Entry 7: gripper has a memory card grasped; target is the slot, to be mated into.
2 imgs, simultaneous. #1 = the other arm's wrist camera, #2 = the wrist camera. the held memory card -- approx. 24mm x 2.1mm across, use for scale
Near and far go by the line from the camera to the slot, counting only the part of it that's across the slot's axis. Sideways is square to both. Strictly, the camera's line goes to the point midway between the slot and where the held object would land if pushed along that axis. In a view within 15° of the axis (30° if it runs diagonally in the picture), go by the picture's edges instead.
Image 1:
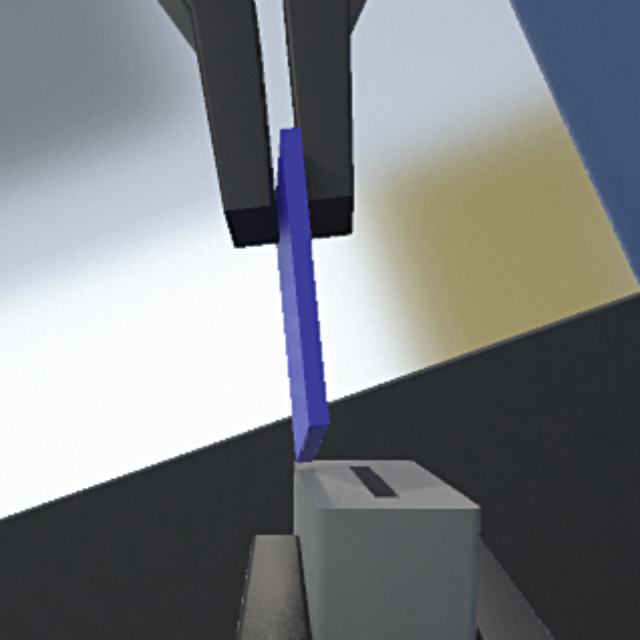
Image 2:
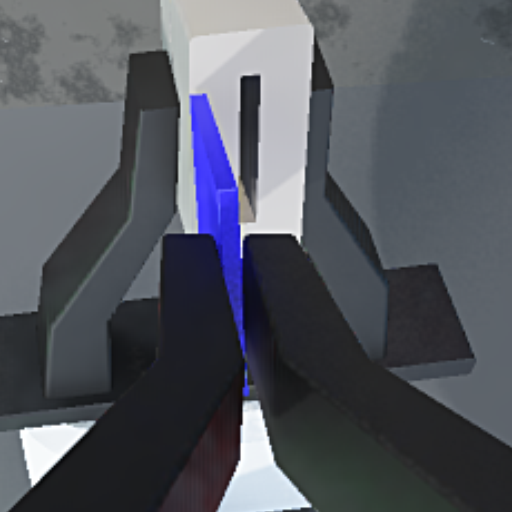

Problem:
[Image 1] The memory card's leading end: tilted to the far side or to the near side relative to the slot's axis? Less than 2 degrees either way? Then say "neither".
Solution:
near side
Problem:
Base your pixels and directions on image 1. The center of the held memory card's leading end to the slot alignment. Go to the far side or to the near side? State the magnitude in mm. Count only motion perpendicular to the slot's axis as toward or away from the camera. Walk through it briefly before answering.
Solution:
Image 1: leading end at (311, 446), slot at (371, 480)
Image 2: leading end at (203, 180), slot at (248, 153)
Let g be the gap along the axis, d the offset away from image 1's camera, and s the offset to the right in image 1
s ≈ -6.8 mm
In image 1 it looks 3.6 mm out along the axis: 0.99 g + 0.14 d = 3.6
In image 2 it looks 1.3 mm out along the axis: 0.62 g - 0.72 d + 0.32 s = 1.3
Solving: g = 3.9 mm, d = -1.5 mm
=> 1.5 mm to the far side
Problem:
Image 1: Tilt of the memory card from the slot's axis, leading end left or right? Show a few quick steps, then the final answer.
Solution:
Leading end at (311, 446)
30 mm back along its center line: (286, 194)
If it were straight, that would be at (313, 170)
The difference has a component of 29.9 px left
At about 8.88 px/mm, that's 29.9 / 8.88 = 3.4 mm
Its tail end leans asin(3.4 / 30) = 7° that way, so its leading end points right
=> right
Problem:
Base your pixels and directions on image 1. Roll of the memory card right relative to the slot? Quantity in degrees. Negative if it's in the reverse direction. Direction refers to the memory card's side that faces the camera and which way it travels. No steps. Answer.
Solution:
+1
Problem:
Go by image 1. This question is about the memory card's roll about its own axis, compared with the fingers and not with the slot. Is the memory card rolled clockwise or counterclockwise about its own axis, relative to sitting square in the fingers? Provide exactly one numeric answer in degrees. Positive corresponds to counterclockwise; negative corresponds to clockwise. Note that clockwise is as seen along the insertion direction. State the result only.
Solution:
+5
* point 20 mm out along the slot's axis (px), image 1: (374, 301)
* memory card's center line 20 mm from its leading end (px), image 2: (220, 246)
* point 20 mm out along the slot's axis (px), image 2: (286, 250)
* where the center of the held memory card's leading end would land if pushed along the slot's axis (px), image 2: (197, 163)
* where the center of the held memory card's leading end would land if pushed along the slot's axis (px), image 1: (311, 481)
